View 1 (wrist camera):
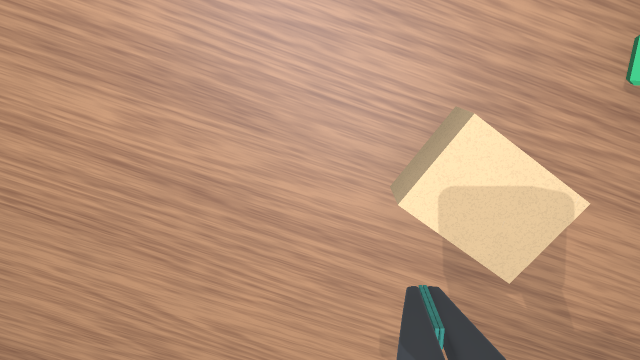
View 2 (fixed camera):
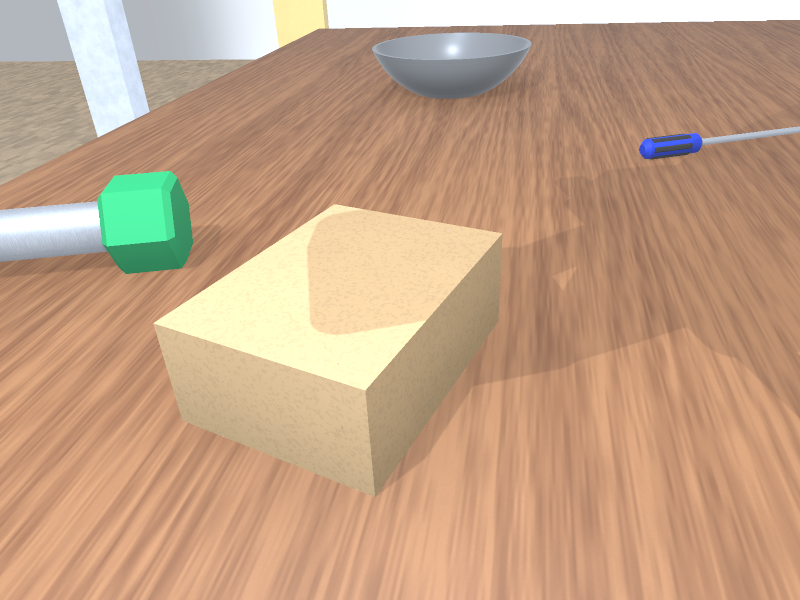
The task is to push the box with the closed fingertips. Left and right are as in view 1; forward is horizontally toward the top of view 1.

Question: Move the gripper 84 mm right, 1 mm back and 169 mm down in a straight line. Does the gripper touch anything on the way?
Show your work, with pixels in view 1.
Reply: Path of the gripper's tip: [421, 293] to [490, 158]
Height above the table: 180 mm to 11 mm
After 159 mm, a finger hits the box at [487, 164].
Answer: Yes
